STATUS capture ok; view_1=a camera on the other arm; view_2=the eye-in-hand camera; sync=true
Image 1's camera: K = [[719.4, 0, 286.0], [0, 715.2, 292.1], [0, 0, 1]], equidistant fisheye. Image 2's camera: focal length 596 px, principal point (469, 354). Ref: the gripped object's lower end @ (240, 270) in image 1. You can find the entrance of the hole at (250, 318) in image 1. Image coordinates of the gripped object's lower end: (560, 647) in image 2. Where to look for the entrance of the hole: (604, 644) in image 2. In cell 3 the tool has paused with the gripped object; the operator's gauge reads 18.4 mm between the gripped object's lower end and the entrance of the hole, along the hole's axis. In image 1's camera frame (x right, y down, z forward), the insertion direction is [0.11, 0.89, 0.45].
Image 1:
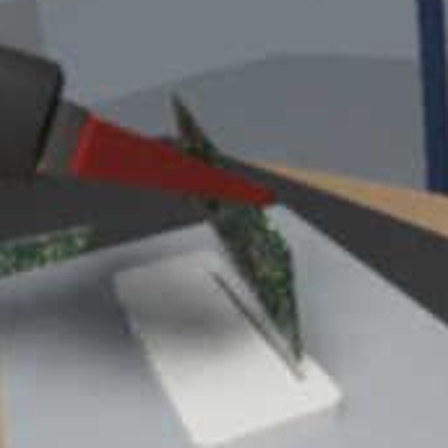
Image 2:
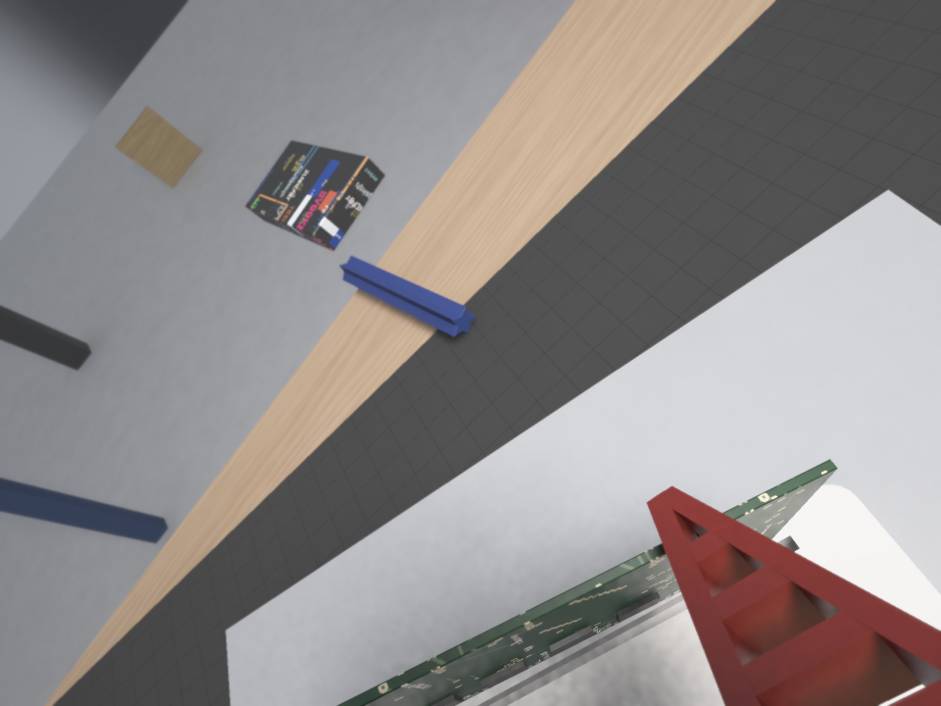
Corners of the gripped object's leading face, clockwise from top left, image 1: (194, 202), (198, 200), (298, 356), (293, 358)
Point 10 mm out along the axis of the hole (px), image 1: (247, 294)
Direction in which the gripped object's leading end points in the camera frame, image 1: [0.07, 0.67, 0.74]
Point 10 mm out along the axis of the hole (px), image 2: (588, 641)
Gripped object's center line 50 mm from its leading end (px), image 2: (539, 611)
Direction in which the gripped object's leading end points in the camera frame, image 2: [0.19, 0.51, 0.84]
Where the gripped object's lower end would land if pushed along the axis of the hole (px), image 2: (593, 652)
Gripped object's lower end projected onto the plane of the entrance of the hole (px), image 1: (247, 314)

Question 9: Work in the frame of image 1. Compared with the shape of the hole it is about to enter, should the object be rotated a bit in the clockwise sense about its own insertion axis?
Yes

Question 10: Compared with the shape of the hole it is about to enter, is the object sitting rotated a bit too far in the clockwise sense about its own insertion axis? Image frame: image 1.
No

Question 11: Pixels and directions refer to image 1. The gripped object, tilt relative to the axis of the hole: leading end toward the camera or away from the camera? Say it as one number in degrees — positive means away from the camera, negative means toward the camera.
21

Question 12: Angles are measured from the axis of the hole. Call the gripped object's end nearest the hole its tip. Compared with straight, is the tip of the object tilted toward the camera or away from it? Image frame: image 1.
The tip is tilted 21° away from the camera.

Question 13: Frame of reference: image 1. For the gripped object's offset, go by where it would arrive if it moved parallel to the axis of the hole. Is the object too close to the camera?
No.

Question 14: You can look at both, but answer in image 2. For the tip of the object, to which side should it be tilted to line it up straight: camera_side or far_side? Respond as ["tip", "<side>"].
["tip", "camera_side"]

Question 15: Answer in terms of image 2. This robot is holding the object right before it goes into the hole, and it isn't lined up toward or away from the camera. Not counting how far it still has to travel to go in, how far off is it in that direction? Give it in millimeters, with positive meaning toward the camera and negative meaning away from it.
-3 mm
